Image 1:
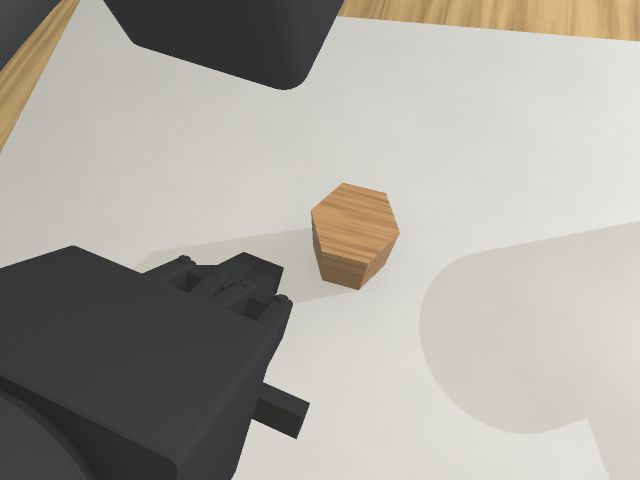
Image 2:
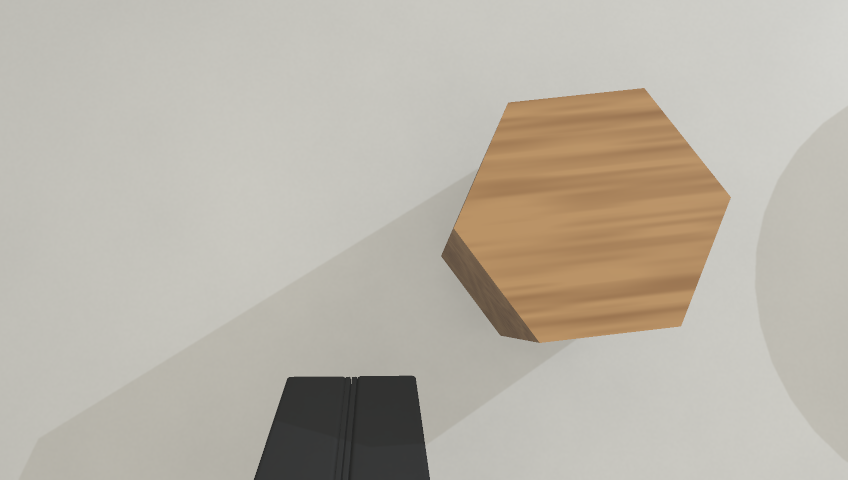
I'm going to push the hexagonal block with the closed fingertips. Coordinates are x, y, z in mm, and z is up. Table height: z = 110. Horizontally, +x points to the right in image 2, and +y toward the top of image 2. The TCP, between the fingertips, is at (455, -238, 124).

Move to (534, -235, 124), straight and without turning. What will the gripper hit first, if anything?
Nothing

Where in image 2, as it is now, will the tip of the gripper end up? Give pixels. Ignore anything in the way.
(816, 387)

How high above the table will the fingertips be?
14 mm
